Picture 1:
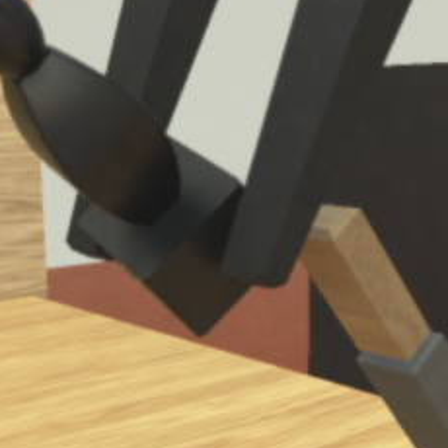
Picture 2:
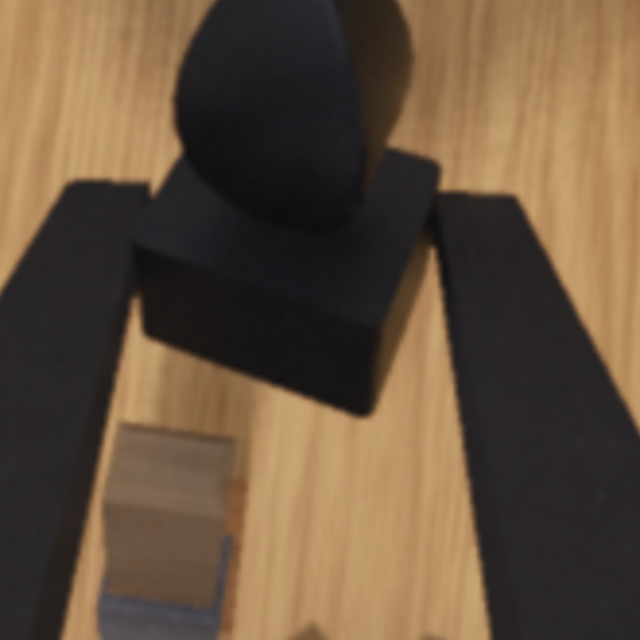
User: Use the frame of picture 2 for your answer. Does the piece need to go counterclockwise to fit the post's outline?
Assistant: Yes
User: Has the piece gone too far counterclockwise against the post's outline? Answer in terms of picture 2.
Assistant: No
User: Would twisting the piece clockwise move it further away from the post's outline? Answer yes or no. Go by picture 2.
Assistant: Yes
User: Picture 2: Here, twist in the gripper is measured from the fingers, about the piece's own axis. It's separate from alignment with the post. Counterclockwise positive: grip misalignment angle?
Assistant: -20°
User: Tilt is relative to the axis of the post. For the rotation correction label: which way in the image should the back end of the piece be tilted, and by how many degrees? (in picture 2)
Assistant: Right, 5°
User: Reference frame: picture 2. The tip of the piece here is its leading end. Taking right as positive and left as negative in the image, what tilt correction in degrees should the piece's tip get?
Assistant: -5°
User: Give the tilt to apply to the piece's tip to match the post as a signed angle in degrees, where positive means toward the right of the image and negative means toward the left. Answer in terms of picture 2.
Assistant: -5°
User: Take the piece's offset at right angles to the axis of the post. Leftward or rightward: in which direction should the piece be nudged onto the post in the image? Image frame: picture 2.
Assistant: Leftward
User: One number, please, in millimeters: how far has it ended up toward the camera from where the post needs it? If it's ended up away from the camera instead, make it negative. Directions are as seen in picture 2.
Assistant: -13.6 mm
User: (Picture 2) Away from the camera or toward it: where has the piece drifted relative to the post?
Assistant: Away from it
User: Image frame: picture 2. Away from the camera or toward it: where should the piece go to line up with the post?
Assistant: Toward it
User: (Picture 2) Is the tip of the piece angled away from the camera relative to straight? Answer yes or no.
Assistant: no
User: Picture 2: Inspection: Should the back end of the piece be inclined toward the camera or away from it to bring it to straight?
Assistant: The back end should be inclined 8° toward the camera.
